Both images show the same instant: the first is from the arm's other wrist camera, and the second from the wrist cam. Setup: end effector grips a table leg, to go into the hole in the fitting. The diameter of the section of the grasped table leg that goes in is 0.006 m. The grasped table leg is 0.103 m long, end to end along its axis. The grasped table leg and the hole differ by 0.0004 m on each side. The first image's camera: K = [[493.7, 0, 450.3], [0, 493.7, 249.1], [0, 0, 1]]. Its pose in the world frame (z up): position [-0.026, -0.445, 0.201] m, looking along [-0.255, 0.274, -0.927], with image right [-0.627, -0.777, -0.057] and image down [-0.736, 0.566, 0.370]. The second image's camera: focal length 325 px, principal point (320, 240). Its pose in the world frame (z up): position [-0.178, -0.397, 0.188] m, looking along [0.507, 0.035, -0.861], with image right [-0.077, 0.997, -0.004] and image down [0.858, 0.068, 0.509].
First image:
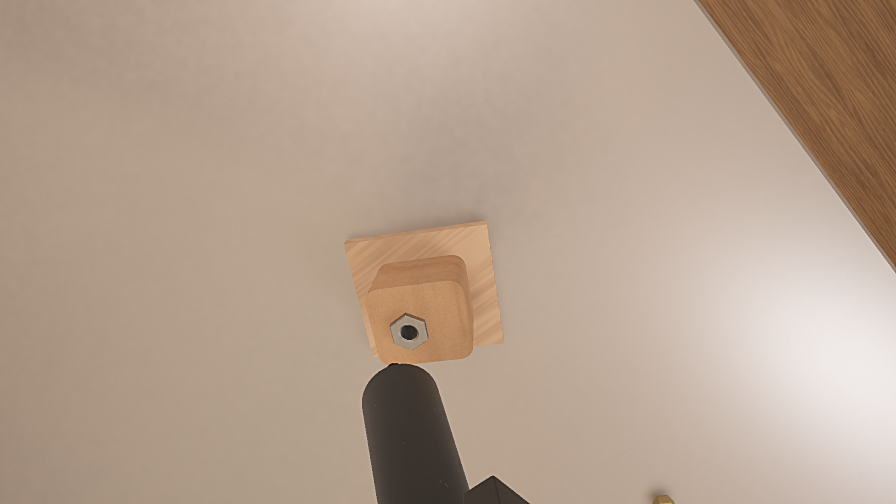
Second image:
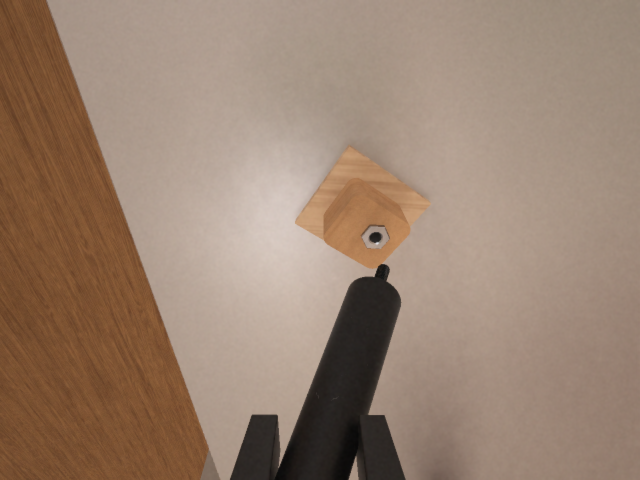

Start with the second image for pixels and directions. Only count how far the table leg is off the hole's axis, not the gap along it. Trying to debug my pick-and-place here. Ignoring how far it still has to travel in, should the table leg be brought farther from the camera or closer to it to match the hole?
Closer

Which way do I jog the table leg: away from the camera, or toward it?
toward

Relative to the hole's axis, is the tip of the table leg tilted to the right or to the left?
Right

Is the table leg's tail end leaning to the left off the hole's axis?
Yes

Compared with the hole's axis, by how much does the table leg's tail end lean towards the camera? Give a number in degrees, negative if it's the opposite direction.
7

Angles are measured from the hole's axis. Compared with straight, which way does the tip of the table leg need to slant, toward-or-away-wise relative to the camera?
Toward the camera
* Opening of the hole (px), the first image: (408, 333)
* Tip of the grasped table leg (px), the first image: (393, 370)
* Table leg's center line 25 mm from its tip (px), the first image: (401, 402)
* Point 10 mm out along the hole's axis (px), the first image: (405, 347)
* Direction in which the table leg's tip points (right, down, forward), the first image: [-0.20, -0.14, 0.97]
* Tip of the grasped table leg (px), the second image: (383, 268)
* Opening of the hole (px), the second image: (375, 238)
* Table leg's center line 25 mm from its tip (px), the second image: (372, 301)
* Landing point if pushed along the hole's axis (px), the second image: (376, 241)
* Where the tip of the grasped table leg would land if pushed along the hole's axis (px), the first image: (404, 331)

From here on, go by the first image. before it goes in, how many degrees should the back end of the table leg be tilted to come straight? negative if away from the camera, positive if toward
-17°

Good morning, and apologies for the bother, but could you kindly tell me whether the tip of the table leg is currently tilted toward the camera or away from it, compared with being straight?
Away
